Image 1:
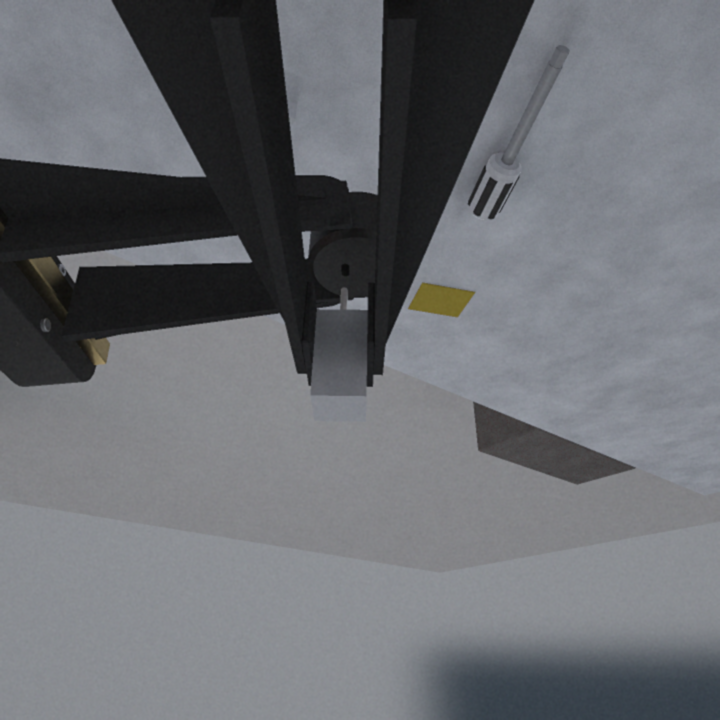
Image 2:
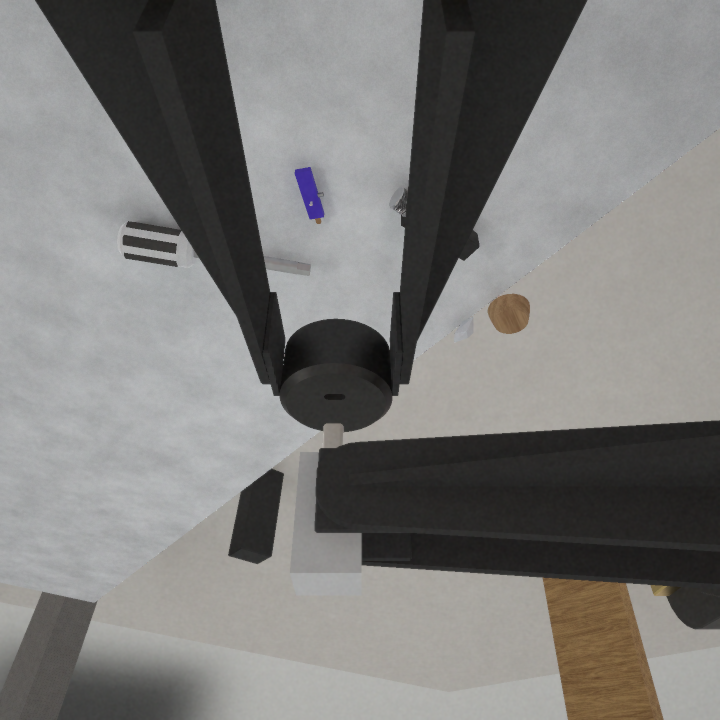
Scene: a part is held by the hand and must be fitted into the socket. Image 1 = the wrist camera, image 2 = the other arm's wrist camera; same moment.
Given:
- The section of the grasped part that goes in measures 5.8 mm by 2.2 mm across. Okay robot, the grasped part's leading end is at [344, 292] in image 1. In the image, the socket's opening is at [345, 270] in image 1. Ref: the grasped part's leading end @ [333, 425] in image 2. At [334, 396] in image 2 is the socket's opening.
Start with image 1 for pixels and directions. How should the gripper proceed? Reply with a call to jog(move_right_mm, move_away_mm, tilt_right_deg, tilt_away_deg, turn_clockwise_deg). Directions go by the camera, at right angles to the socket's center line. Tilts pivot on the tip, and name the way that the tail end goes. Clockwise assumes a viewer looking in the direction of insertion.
jog(0.0, 0.0, 0, 0, 0)
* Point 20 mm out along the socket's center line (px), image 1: [343, 314]
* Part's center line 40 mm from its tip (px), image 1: [339, 393]
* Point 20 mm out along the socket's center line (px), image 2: [332, 453]
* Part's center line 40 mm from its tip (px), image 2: [328, 562]
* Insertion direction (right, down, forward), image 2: [0.00, -0.76, 0.65]
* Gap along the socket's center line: 10.5 mm
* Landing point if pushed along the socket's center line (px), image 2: [334, 396]
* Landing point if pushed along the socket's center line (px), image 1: [345, 270]
